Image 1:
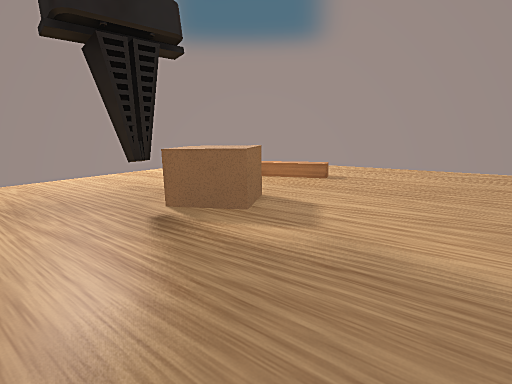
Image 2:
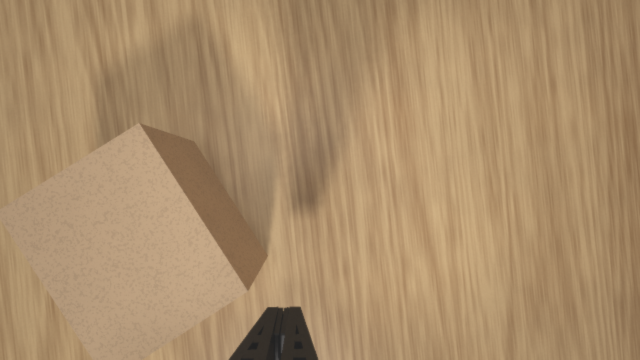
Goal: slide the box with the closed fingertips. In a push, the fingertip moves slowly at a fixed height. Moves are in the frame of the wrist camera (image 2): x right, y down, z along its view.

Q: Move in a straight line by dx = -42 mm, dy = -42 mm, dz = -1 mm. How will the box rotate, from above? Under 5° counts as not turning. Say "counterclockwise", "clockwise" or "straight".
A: counterclockwise
